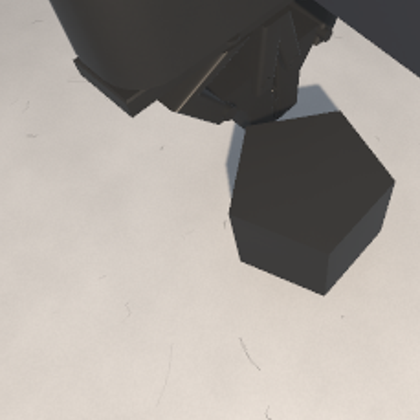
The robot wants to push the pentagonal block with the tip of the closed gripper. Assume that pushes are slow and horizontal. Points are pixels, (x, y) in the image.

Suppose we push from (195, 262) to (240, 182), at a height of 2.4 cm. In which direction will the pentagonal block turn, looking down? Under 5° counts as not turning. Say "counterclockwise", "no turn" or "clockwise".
clockwise

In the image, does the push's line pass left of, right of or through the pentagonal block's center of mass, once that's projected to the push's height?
Left of it

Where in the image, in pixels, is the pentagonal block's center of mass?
(307, 201)
